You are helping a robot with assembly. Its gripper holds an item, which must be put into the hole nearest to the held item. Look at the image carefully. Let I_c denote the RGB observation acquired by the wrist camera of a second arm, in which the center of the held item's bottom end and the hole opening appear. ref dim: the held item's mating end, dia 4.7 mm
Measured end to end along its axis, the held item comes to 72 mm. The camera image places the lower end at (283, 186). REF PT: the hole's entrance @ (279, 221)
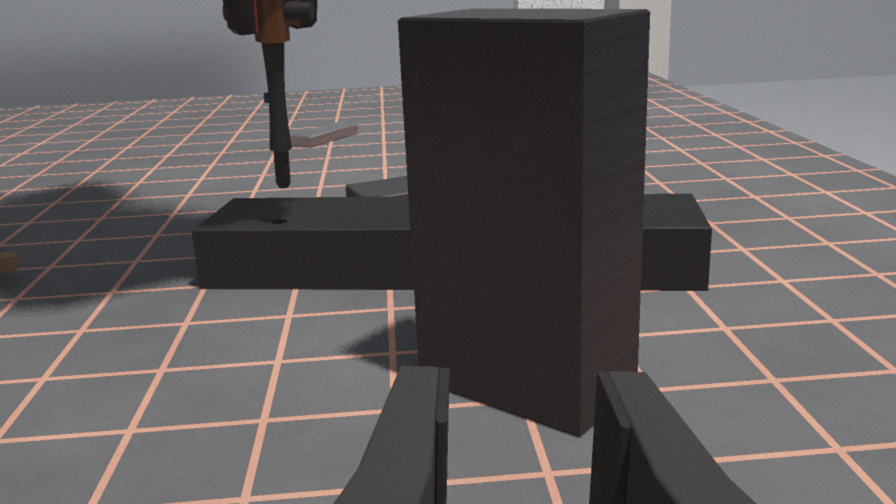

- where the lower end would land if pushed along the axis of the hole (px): (287, 223)
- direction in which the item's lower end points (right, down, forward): [-0.01, 0.91, 0.42]
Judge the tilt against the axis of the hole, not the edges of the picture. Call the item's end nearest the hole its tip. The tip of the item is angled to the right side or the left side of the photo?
It is angled to the left side.
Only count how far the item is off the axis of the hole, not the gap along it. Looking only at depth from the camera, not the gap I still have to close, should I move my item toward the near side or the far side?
Toward the far side.
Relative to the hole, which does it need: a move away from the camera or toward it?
away
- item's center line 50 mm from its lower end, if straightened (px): (265, 23)
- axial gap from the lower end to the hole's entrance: 12.1 mm
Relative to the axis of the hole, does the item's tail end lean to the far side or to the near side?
near side
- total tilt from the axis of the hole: 6 degrees
